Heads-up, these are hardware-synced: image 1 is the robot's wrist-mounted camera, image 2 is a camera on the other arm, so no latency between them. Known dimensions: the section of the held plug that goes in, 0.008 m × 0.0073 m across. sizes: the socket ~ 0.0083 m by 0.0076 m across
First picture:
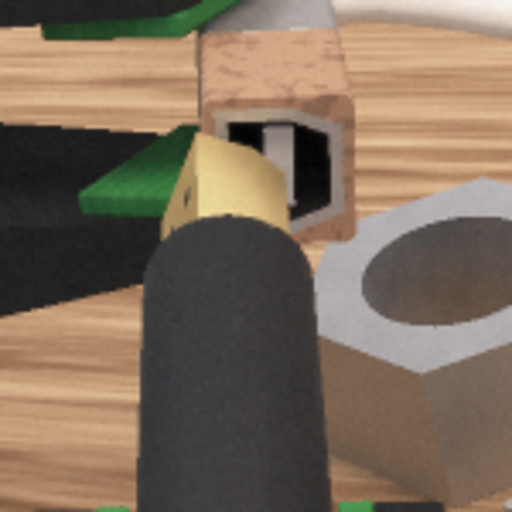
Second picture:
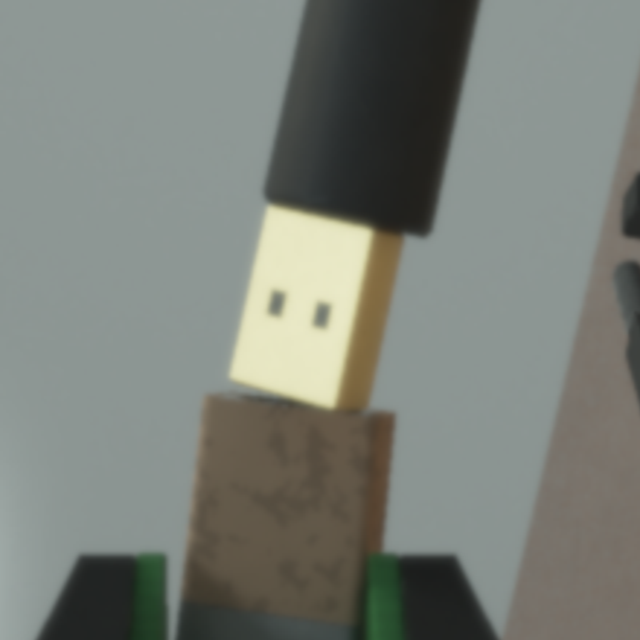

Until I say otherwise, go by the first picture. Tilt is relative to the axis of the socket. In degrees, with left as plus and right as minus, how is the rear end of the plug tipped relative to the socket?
+2°
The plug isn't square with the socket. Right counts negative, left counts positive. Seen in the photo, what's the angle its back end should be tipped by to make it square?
-2°
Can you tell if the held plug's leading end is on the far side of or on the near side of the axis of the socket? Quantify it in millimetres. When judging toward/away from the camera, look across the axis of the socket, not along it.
Far side, 0.6 mm
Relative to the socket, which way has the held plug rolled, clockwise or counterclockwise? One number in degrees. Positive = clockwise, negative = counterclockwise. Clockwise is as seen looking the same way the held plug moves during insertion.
20
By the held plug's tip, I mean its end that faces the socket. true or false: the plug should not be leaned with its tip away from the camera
false
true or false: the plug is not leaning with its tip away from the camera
true
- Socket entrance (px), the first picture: (279, 171)
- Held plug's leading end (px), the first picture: (226, 187)
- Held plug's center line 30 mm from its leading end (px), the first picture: (232, 448)
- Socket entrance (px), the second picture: (302, 404)
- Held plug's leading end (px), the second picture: (307, 398)
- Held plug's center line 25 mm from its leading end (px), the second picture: (386, 33)
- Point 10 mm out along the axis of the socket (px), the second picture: (318, 256)
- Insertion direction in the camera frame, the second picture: [-0.11, 0.97, -0.21]
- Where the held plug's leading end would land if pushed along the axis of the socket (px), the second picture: (306, 407)
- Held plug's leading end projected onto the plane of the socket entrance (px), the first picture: (225, 184)
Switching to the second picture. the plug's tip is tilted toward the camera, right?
no
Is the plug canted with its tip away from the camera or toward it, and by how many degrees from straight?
Tip away from the camera, 2°
